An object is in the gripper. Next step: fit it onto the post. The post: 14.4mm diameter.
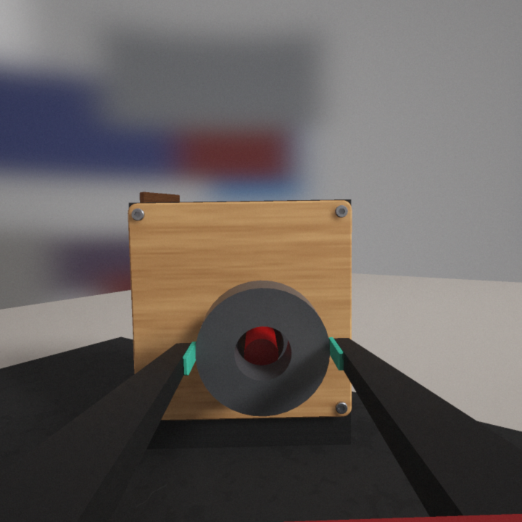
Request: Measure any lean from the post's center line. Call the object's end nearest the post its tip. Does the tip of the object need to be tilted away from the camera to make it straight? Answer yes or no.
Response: yes

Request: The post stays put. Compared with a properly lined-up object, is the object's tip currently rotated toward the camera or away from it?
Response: The tip is rotated 4.5° toward the camera.

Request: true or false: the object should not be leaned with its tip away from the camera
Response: false

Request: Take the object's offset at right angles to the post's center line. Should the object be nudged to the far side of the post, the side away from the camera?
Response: Yes

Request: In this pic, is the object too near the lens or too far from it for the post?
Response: Too near
